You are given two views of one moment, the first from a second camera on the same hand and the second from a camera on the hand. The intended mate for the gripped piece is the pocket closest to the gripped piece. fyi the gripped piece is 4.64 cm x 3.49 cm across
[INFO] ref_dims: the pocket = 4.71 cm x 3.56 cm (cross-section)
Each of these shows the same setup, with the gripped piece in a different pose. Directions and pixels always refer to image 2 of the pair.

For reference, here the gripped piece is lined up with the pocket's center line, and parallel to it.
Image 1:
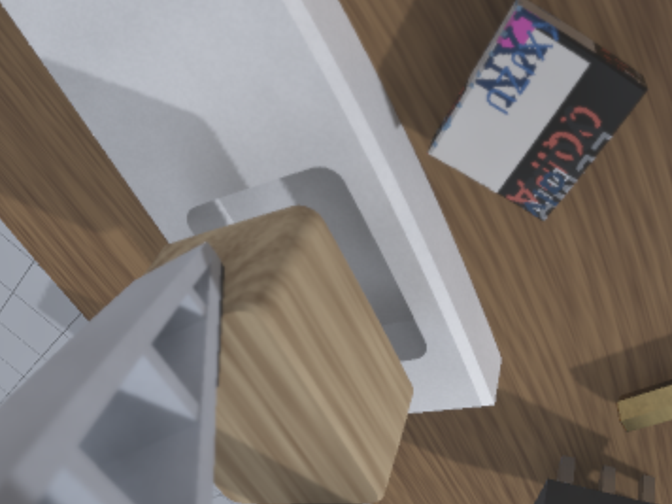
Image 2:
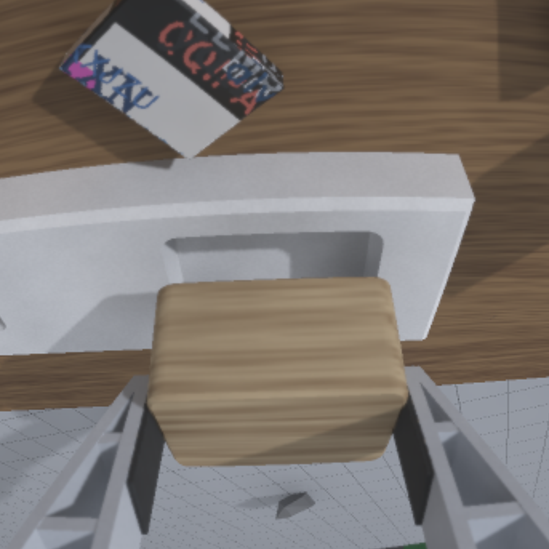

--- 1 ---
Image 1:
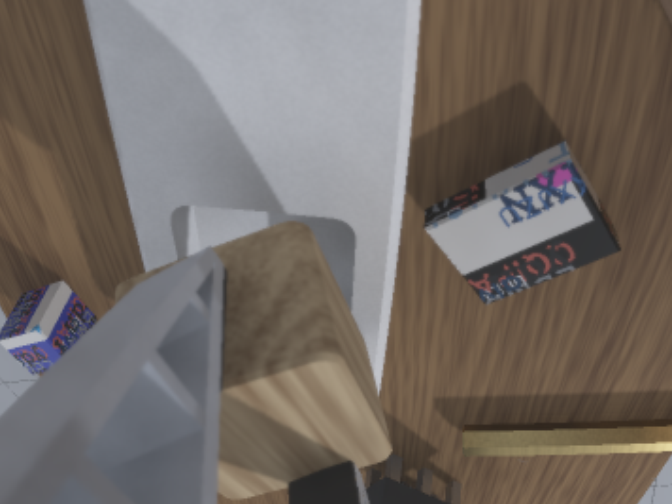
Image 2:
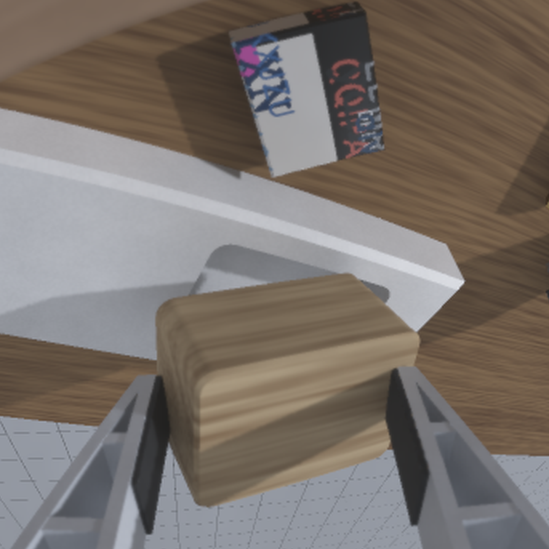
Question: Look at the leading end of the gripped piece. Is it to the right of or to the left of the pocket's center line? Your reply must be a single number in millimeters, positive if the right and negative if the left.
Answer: -6

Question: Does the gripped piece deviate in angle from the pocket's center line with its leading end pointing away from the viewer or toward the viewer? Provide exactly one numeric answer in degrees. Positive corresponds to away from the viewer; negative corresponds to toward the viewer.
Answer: 12
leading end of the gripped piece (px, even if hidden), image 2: (257, 350)

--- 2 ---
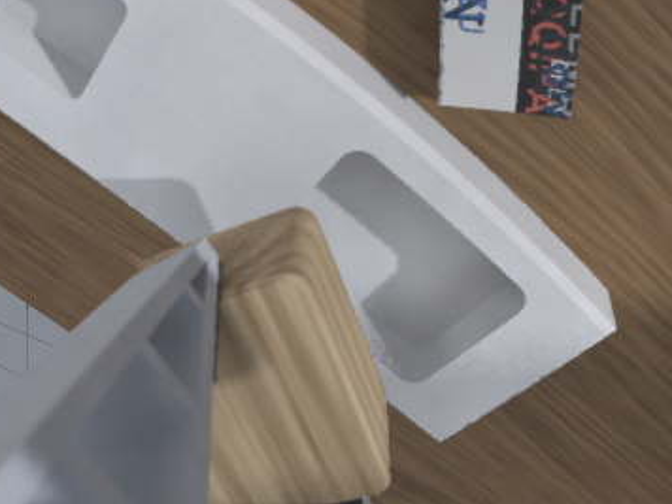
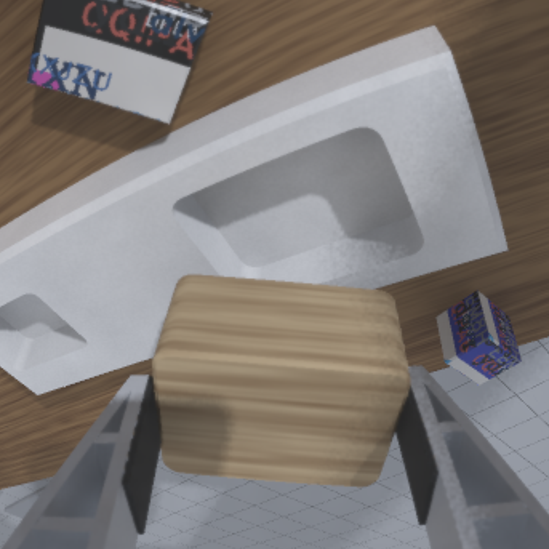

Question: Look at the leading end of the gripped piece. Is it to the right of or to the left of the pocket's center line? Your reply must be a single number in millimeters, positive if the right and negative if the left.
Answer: -4

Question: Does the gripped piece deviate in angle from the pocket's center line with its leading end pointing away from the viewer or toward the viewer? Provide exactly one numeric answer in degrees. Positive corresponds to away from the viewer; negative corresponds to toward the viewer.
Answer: 11
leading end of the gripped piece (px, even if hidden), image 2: (280, 344)

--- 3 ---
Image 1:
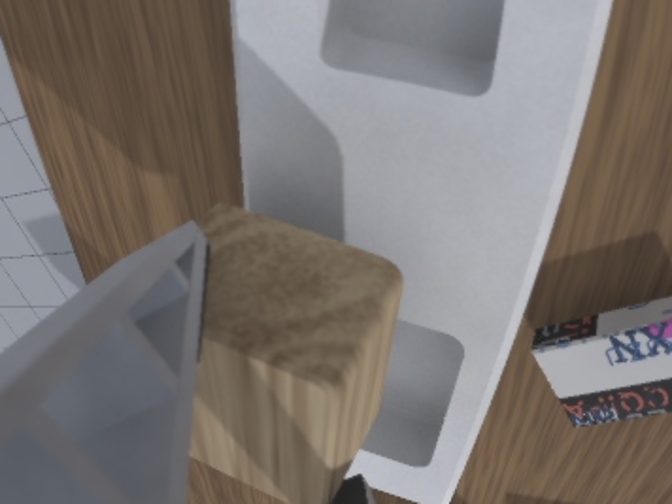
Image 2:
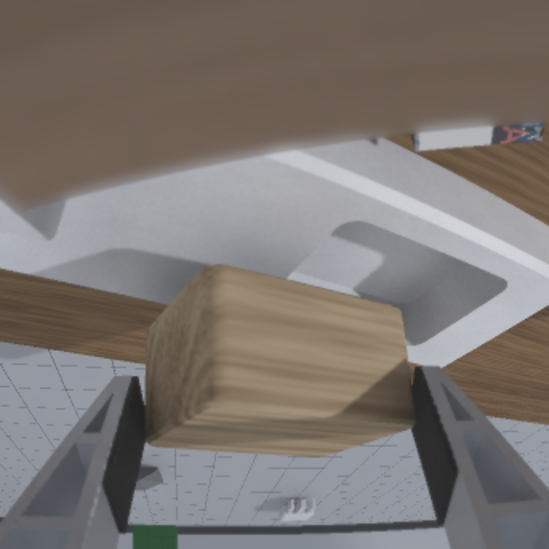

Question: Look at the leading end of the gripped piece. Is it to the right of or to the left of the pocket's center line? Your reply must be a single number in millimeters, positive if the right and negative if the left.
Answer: -26

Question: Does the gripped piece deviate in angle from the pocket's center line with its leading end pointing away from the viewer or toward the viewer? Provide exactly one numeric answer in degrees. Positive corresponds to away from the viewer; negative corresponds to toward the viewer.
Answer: -6
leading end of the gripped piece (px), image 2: (272, 319)
